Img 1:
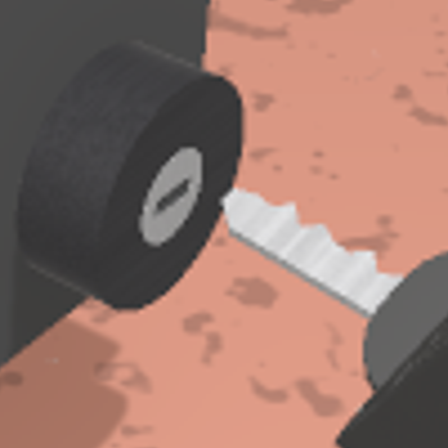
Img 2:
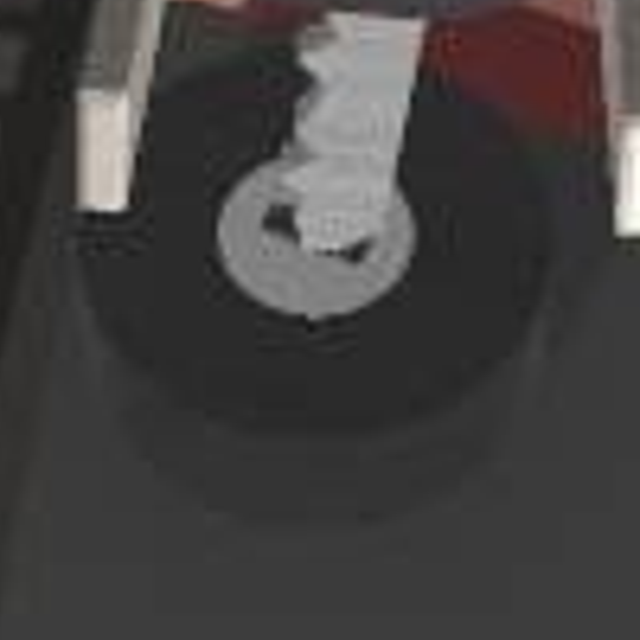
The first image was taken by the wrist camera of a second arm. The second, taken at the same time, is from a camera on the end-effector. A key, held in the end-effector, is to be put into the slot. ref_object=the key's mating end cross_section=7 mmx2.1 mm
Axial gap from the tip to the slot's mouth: 10.2 mm
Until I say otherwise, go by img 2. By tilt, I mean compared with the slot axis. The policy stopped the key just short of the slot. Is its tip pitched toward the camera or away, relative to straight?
Its tip is pitched toward the camera.
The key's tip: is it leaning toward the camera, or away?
toward
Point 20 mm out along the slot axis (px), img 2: (316, 60)
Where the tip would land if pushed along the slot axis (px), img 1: (160, 169)
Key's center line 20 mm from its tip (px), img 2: (357, 43)
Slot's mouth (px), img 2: (316, 233)
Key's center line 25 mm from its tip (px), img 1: (395, 299)
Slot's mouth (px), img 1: (172, 196)
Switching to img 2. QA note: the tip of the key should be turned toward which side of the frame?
Right
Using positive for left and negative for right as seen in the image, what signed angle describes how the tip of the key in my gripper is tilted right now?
6°
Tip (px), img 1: (228, 199)
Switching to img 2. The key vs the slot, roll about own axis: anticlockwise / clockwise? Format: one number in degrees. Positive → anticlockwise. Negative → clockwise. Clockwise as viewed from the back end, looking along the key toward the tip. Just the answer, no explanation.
22
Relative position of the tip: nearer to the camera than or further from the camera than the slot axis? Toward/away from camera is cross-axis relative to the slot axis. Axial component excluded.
Nearer
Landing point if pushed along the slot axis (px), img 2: (321, 318)
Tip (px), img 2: (322, 236)
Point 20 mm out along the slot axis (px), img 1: (305, 256)
